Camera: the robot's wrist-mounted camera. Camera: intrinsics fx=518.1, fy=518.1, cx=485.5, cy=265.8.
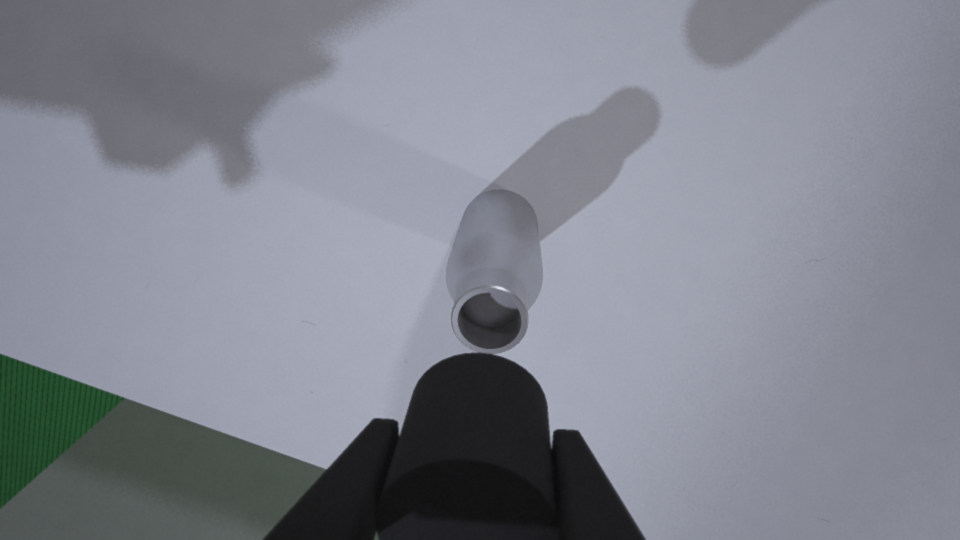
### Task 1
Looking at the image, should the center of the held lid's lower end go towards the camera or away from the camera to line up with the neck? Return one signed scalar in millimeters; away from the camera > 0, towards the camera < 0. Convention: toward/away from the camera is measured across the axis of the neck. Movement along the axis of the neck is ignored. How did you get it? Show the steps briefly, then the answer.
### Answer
Leading end at [479, 410], neck at [489, 321]
Gap along the axis ≈ 42.5 mm
Pushed straight on, it lands at [490, 305]
Its miss has a component of 15.7 px towards the camera
Scale that way ≈ 3.38 px/mm
Offset = 15.7 / 3.38 = 4.6 mm
Final answer: 4.6

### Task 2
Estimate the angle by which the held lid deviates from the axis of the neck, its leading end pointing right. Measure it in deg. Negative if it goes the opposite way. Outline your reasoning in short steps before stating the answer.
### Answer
Leading end at [479, 410]
20 mm back along its center line: [469, 496]
If it were straight, that would be at [469, 496]
The difference has a component of 0.0 px left
At about 6.69 px/mm, that's 0.0 / 6.69 = 0.0 mm
Its tail end leans asin(0.0 / 20) = 0° that way
Final answer: 0
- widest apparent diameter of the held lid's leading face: 137 px
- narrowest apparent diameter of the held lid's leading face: 111 px
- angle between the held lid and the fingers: 0°
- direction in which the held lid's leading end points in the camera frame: [0.06, -0.38, 0.92]
